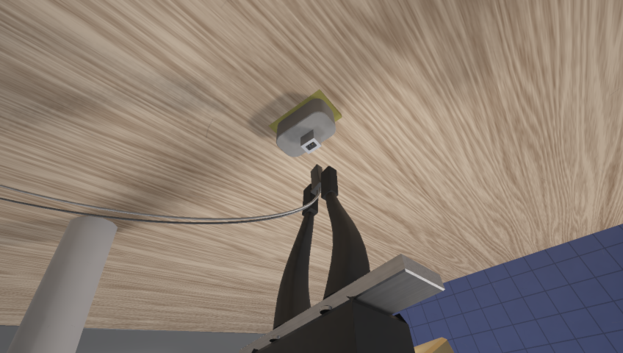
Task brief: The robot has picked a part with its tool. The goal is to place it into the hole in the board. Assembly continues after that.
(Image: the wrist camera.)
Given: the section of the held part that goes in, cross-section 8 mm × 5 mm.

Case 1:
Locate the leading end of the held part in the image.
(316, 169)
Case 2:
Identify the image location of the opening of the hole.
(311, 146)
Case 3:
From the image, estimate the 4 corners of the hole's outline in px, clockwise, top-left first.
(304, 146), (313, 141), (317, 145), (309, 150)
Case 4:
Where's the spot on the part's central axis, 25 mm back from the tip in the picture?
(318, 187)
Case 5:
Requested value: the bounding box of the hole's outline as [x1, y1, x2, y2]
[304, 141, 317, 150]
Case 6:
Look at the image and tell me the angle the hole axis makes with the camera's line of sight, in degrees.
38°
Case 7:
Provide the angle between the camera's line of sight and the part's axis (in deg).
28°
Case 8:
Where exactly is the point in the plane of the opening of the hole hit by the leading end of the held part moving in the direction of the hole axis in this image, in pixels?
(314, 146)
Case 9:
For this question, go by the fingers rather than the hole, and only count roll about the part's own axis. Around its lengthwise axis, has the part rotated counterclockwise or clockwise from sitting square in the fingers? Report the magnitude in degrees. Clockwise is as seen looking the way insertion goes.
Can't tell exactly from this view: probably between 18° clockwise and 11° counterclockwise. A closer look or another angle would help.
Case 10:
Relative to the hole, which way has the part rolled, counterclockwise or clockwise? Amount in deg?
Unclear from this view: probably between 10° clockwise and 20° counterclockwise. A closer look or another angle would help.
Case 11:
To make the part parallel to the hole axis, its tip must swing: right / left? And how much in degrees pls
Right, 1°
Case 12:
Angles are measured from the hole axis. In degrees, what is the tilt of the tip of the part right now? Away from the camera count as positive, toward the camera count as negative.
+15°
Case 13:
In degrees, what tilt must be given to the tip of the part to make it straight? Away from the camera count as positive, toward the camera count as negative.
-15°
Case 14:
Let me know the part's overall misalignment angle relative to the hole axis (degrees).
15°
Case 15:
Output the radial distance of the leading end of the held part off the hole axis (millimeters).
3 mm
